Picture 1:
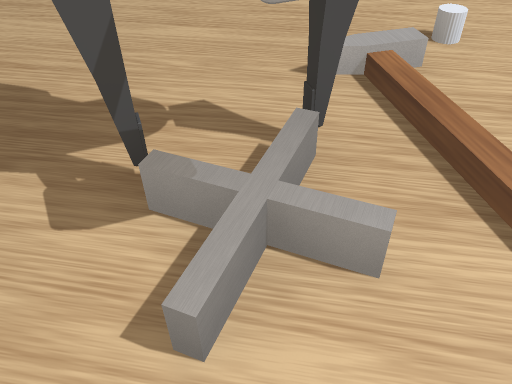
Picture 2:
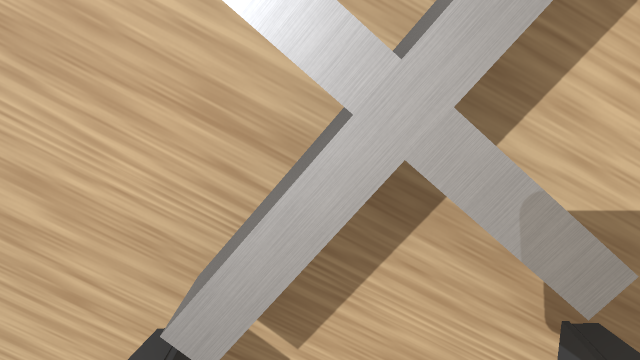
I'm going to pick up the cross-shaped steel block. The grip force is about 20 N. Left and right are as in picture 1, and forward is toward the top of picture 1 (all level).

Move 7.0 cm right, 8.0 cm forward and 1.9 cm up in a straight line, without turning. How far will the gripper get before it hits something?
All the way
